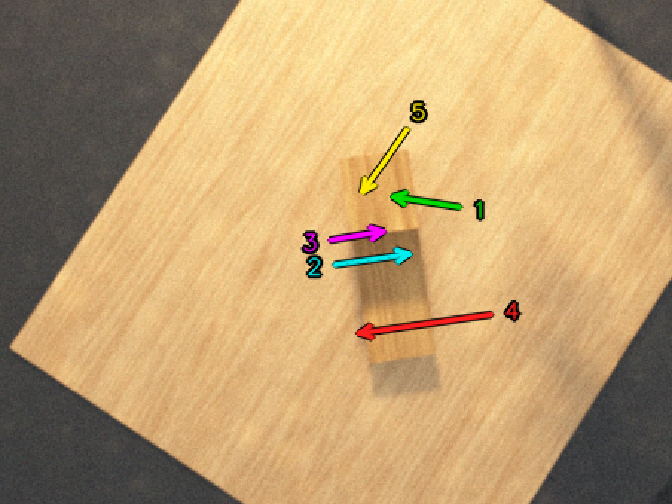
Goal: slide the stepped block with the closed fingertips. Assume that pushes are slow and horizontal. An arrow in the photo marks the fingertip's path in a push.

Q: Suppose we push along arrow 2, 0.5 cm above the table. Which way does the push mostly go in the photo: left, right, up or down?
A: right

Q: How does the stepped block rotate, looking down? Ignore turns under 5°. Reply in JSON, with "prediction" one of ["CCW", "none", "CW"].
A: {"prediction": "CCW"}
